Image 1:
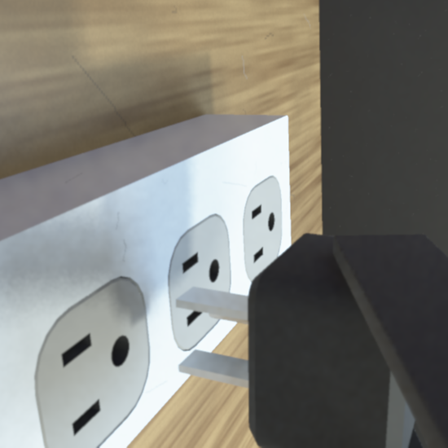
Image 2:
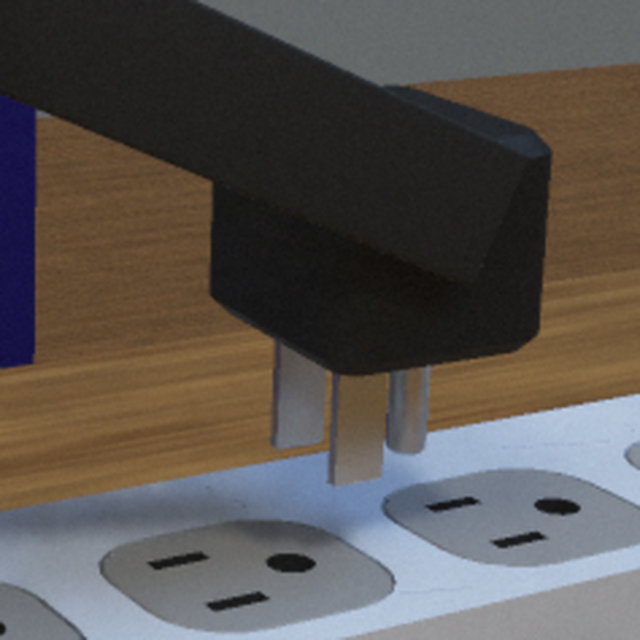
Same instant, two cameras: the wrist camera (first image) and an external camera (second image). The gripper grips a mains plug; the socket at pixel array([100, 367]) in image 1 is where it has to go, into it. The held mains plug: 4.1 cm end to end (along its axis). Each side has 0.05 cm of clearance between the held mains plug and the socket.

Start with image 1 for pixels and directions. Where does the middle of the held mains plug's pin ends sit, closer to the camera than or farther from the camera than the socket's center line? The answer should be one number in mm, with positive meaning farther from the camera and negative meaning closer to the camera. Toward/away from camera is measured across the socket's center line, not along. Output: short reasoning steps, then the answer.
Image 1: leading end at (197, 317), socket at (100, 367)
Image 2: leading end at (362, 456), socket at (246, 572)
Let g be the gap along the axis, d the offset away from image 1's camera, and s the offset downward in image 1
s ≈ -11.8 mm
In image 1 it looks 15.0 mm out along the axis: 0.83 g + 0.55 d + 0.04 s = 15.0
In image 2 it looks 13.0 mm across the axis (right is positive): 1.0 d - 0.01 s = 13.0
Solving: g = 10.1 mm, d = 12.9 mm
Answer: 12.9

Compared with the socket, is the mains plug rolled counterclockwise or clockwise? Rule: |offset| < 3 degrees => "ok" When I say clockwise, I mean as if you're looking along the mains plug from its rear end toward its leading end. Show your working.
Across its leading end, its midline runs from (196, 282) to (198, 351)
Matched to the socket, that would run from (195, 282) to (199, 350)
So it's rolled about 2° clockwise
Answer: ok

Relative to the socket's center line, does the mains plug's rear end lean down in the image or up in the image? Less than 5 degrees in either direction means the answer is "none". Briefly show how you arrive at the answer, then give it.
Leading end at (197, 317)
30 mm back along its center line: (353, 346)
If it were straight, that would be at (354, 342)
The difference has a component of 4.2 px down in the image
At about 5.98 px/mm, that's 4.2 / 5.98 = 0.7 mm
Its rear end leans asin(0.7 / 30) = 1° that way, so its leading end points up in the image
Answer: none

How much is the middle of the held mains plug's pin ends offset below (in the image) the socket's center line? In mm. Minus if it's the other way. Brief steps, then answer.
Leading end at (197, 317), socket at (100, 367)
Gap along the axis ≈ 10.0 mm
Pushed straight in, it lands at (152, 309)
Its miss has a component of 66.0 px up in the image
Scale that way ≈ 5.59 px/mm
Offset = 66.0 / 5.59 = 11.8 mm
Answer: -11.8
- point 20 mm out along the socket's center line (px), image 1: (204, 390)
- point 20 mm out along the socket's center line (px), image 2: (252, 402)
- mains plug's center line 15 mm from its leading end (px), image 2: (369, 333)
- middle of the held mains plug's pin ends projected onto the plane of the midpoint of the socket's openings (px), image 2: (359, 537)
